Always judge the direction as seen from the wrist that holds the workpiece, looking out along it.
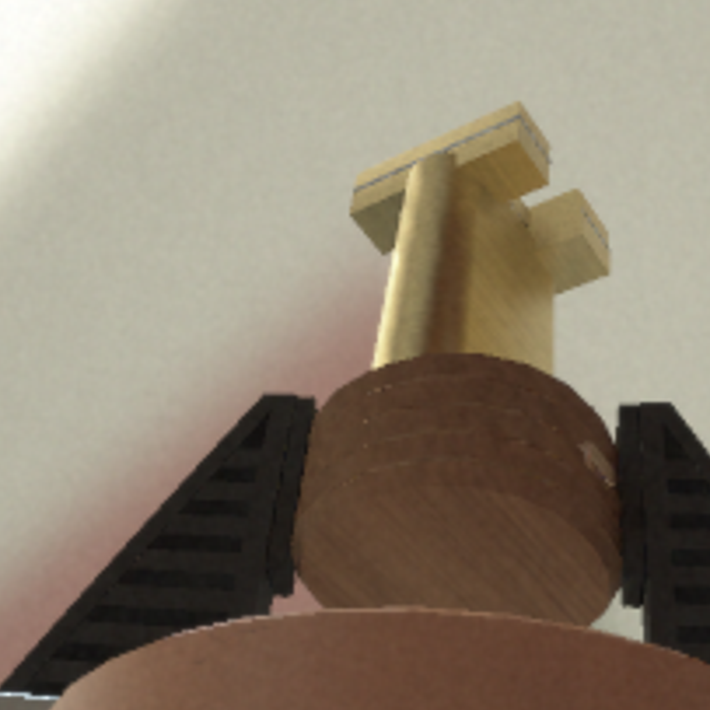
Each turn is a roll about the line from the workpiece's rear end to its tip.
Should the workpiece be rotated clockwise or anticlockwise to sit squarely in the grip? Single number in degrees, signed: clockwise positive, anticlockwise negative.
30
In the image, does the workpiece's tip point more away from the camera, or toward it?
away
